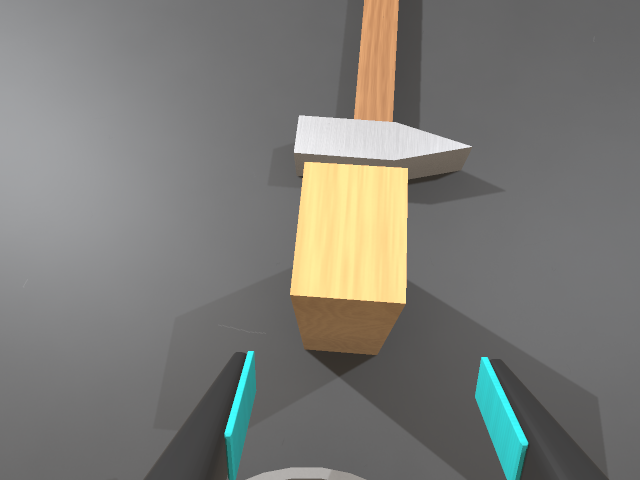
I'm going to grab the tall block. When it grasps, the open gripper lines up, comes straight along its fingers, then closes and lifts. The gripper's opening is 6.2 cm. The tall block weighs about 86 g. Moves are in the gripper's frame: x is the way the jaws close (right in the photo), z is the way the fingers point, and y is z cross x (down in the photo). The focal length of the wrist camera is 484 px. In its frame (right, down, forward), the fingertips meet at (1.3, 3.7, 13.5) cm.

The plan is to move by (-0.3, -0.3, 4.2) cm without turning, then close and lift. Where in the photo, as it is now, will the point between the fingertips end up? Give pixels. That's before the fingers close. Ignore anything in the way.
(351, 290)

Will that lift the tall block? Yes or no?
Yes
